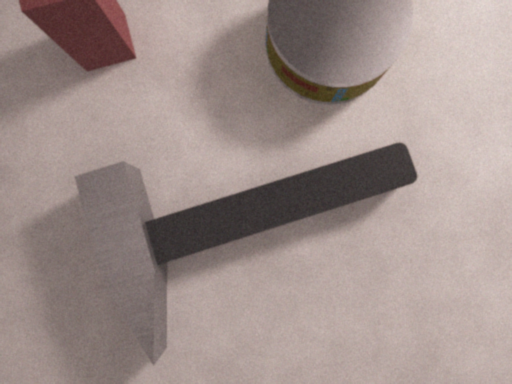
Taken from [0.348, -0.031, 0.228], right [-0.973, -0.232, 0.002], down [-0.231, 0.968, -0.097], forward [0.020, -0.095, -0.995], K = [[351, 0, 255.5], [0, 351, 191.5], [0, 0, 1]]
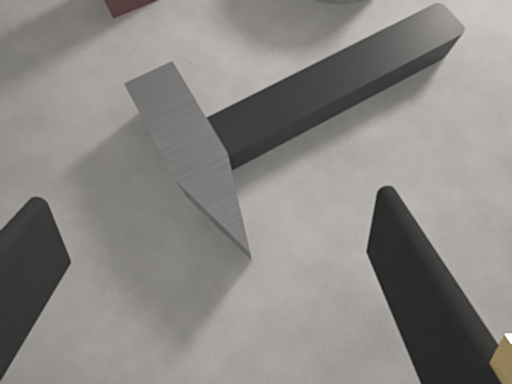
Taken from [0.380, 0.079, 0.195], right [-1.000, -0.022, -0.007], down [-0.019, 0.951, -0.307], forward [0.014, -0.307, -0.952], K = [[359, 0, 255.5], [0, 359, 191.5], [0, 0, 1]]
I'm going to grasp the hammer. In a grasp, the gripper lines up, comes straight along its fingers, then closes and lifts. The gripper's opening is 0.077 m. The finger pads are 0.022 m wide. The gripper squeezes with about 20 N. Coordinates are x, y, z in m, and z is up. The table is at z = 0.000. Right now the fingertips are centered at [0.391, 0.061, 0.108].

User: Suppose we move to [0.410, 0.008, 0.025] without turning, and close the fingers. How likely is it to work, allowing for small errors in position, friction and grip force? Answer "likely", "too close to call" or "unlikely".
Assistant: too close to call

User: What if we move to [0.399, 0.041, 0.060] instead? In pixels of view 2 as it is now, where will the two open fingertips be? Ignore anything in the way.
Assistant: [113, 208] and [310, 202]

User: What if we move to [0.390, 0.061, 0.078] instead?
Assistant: [111, 251] and [348, 243]

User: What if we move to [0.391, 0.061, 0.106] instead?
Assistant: [65, 234] and [369, 224]

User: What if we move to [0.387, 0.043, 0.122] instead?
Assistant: [61, 144] and [405, 133]

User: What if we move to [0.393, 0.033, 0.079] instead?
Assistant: [114, 172] and [336, 165]

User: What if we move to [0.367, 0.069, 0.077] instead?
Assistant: [179, 281] and [419, 273]
